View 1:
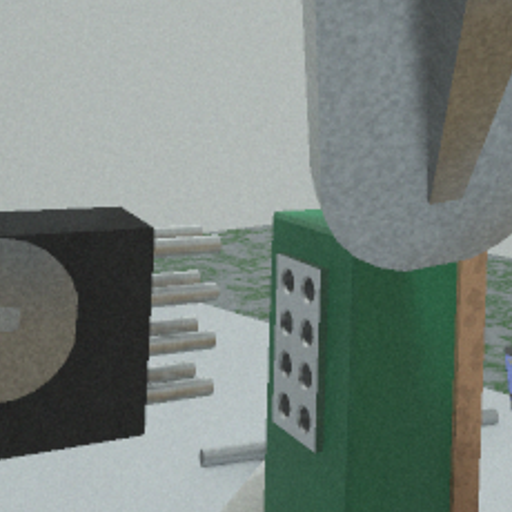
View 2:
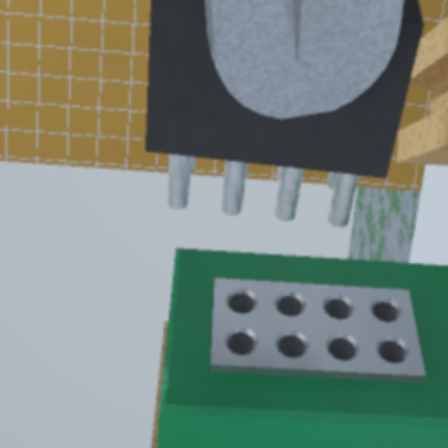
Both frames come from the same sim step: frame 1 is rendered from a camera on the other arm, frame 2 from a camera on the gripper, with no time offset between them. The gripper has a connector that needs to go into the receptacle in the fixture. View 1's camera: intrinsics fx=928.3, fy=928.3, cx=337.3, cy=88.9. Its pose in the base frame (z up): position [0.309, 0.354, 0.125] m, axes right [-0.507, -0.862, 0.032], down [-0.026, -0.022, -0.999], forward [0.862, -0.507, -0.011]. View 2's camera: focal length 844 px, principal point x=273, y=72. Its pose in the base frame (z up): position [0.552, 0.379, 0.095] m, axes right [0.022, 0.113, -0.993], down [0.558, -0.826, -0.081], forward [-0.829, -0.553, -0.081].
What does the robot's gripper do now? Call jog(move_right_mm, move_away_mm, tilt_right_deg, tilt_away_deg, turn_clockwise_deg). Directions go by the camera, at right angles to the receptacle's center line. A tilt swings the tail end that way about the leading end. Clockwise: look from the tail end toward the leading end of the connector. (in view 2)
jog(12.2, -4.7, 0, 0, -3)
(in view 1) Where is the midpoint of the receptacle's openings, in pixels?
x=295, y=348
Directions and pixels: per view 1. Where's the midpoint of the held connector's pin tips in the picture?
x=204, y=308
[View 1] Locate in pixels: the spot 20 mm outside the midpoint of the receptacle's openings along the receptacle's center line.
x=195, y=362
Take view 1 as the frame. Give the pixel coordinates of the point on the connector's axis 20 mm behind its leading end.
x=87, y=320
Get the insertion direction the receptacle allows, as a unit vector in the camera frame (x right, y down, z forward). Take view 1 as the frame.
[0.86, 0.02, 0.51]
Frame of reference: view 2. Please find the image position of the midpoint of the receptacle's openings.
x=315, y=324
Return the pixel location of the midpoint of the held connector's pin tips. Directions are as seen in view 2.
x=259, y=193
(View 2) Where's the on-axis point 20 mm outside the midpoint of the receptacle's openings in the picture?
x=334, y=235
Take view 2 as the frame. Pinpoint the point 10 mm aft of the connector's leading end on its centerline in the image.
x=266, y=142
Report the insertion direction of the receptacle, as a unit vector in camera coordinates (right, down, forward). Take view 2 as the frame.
[-0.11, 0.83, 0.55]
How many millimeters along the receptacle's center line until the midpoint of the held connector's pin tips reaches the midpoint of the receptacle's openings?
21.4 mm
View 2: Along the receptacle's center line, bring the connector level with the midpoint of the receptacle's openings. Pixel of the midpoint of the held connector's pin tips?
x=246, y=289
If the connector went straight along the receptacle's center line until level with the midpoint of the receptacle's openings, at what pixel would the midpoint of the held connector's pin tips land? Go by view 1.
x=314, y=297
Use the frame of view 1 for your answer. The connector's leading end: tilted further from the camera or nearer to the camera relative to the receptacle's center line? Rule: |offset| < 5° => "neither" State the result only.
neither
